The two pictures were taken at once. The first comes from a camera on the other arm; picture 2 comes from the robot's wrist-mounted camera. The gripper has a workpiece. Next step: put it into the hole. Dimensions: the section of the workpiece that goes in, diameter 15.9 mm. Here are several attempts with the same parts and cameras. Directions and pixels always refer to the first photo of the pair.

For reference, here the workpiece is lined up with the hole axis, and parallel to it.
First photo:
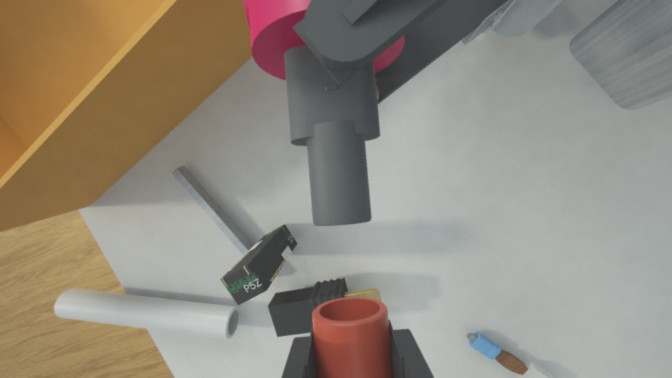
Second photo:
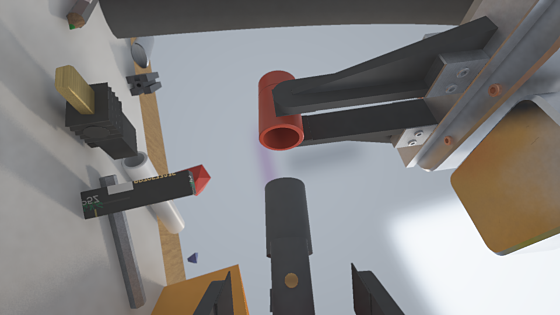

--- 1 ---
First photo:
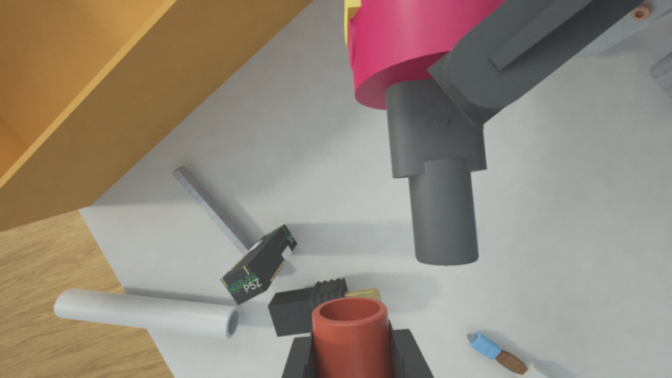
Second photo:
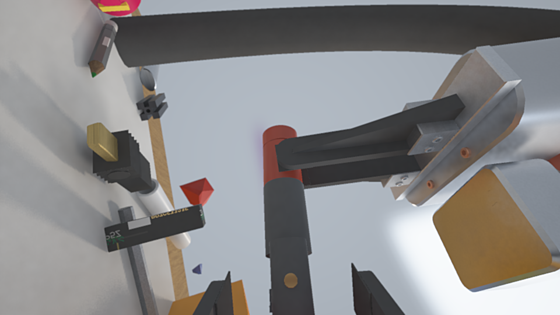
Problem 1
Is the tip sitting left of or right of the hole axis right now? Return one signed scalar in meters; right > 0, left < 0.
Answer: 0.0265

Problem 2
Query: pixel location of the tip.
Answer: (446, 259)
